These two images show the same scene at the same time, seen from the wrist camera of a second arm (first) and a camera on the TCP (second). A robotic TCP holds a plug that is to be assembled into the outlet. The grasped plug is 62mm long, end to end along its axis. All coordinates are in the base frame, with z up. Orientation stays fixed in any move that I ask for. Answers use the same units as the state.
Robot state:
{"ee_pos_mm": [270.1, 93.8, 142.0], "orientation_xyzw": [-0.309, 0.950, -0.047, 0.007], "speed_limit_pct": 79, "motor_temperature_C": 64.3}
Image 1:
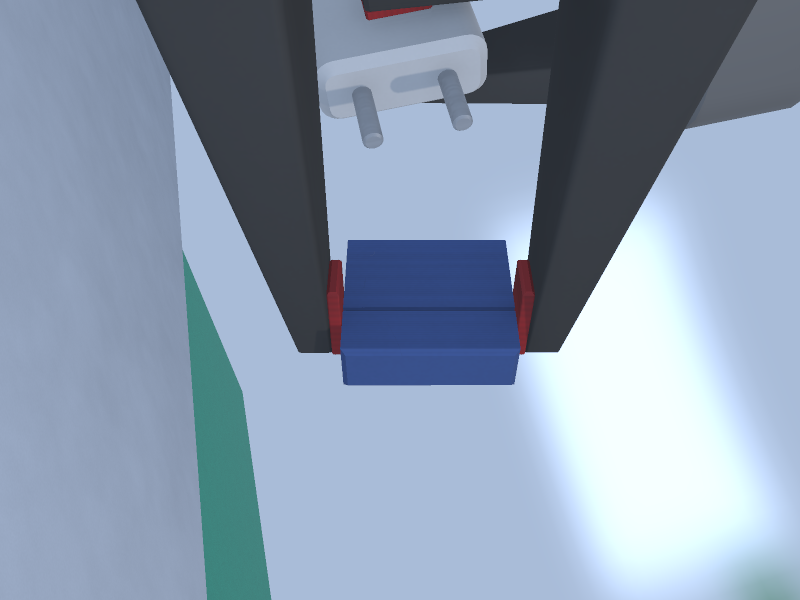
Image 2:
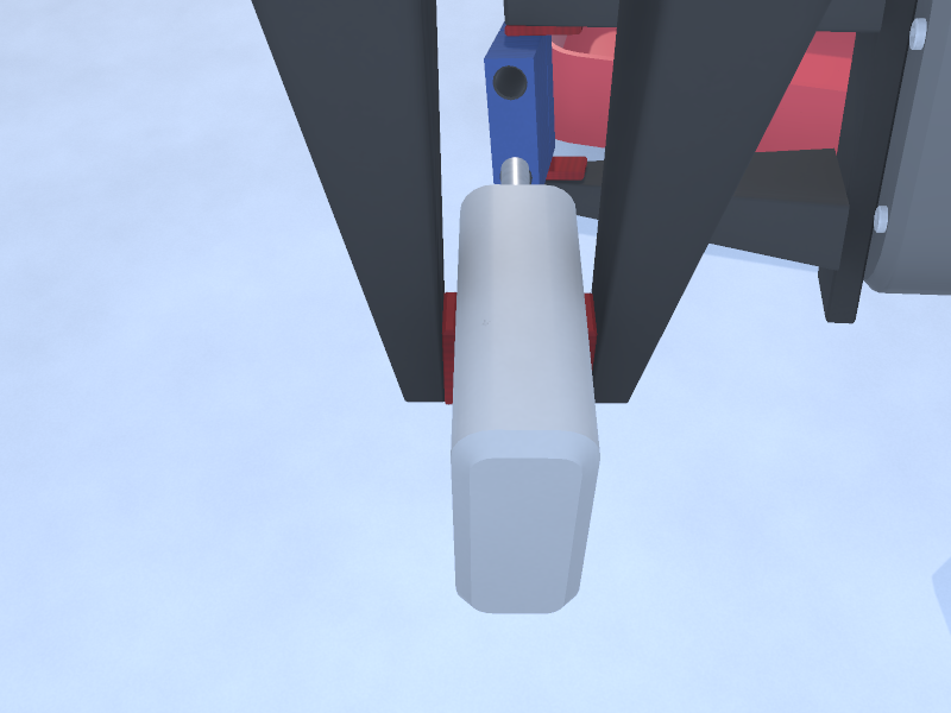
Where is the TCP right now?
[270.1, 93.8, 142.0]
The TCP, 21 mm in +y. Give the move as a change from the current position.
[0.0, 21.0, 0.0]
